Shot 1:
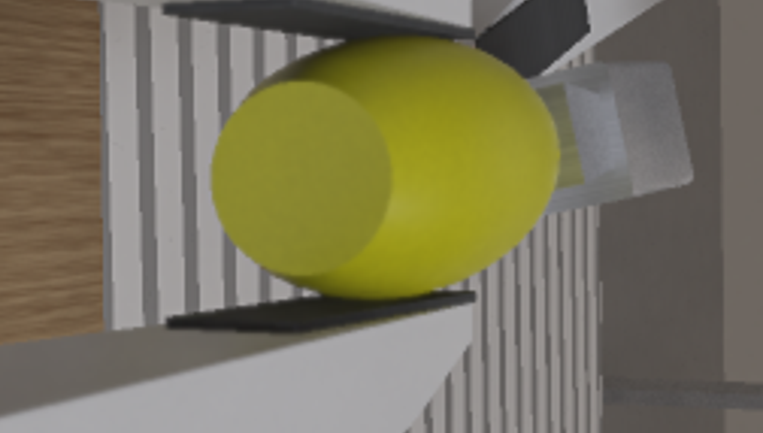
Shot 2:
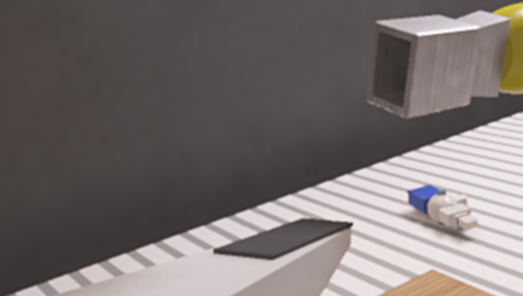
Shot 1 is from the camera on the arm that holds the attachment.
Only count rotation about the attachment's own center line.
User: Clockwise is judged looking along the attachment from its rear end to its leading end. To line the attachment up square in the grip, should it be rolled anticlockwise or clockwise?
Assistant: Clockwise
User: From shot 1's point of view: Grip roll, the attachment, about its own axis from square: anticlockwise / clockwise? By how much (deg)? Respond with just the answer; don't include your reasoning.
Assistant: 11° anticlockwise
